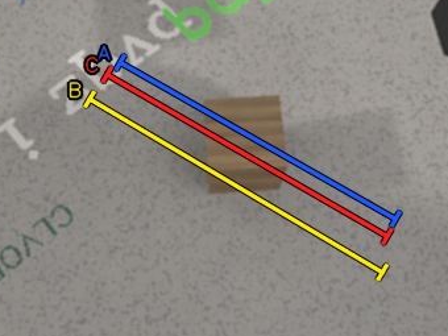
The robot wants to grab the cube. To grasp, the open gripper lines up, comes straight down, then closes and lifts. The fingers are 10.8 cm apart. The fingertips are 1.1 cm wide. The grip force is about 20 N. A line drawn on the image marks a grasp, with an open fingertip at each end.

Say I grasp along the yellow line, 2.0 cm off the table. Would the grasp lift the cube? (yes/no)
no
